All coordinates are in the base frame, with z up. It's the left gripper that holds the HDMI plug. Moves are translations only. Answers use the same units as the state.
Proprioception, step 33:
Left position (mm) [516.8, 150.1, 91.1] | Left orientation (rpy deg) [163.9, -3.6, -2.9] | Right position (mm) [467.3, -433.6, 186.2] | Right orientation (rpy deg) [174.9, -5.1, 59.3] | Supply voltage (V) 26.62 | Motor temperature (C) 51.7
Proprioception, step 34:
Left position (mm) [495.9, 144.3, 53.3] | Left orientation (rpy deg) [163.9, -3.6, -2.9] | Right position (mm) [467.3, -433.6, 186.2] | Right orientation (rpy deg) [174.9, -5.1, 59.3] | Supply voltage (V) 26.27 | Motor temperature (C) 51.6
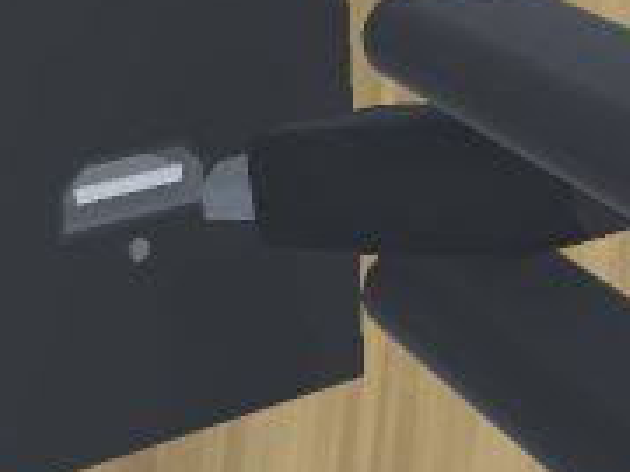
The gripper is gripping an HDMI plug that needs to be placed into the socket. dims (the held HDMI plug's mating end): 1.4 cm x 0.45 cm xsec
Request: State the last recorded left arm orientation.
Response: [163.9, -3.6, -2.9]
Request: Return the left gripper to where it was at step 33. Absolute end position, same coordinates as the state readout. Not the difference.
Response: [516.8, 150.1, 91.1]
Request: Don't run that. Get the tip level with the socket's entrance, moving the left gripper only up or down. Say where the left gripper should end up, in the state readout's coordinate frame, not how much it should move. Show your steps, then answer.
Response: Now at [495.9, 144.3, 53.3]
Move by [0.0, 0.0, -7.0]
x: 495.9 + 0.0 = 495.9
y: 144.3 + 0.0 = 144.3
z: 53.3 - 7.0 = 46.3
So: [495.9, 144.3, 46.3]
